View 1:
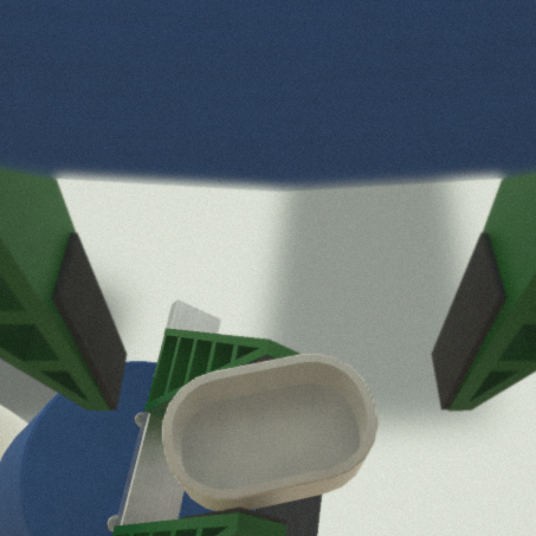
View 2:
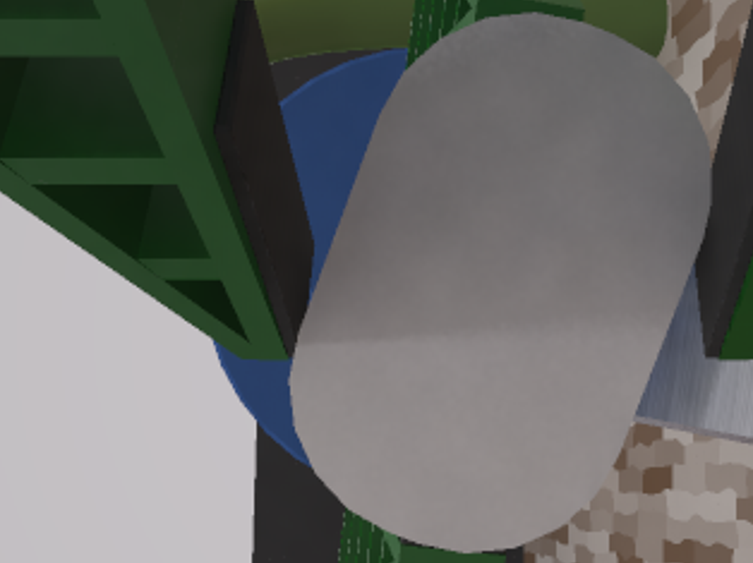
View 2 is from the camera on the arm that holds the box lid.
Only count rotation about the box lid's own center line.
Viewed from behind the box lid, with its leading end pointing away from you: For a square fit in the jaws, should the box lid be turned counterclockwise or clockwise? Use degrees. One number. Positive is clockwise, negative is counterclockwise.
-20.8

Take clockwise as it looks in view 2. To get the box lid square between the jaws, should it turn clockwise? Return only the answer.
no

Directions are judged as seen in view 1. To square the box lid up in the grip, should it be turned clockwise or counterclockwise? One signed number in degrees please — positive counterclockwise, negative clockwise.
-20.8

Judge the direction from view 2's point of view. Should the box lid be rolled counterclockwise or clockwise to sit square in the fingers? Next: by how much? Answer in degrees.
counterclockwise, 20.8°
